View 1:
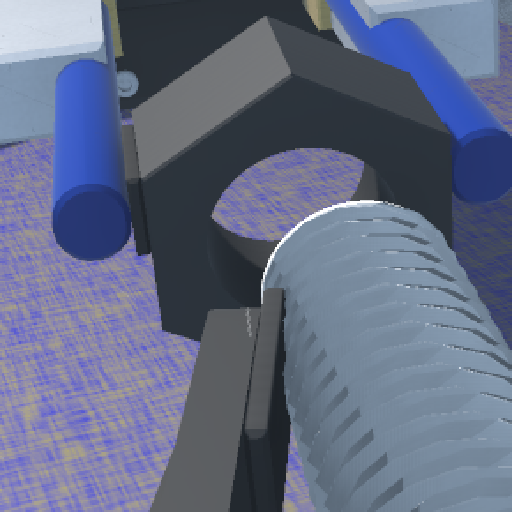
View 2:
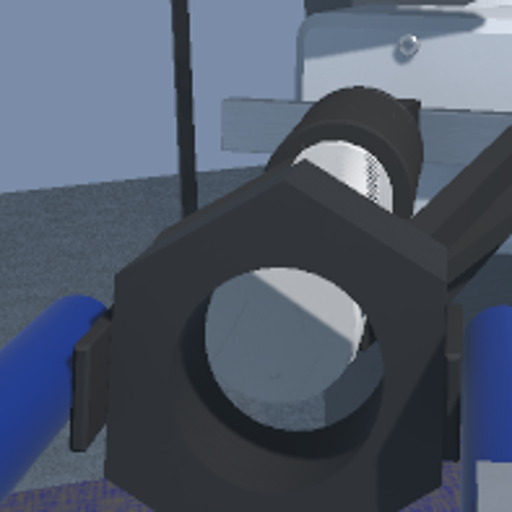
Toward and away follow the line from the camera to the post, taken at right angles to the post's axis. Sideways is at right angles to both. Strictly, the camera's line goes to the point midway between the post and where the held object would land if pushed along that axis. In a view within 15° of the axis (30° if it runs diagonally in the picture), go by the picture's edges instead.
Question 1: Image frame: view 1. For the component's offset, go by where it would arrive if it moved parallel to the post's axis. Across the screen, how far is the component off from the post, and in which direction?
3.0 mm to the left
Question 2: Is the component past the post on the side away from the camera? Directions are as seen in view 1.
No
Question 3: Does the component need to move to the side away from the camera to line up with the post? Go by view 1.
Yes
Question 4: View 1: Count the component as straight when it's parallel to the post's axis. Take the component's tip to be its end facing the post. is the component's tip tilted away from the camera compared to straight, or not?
yes
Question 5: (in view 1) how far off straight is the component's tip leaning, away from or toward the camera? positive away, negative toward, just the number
+3°
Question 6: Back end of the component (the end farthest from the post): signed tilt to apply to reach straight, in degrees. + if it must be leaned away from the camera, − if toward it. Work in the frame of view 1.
3°
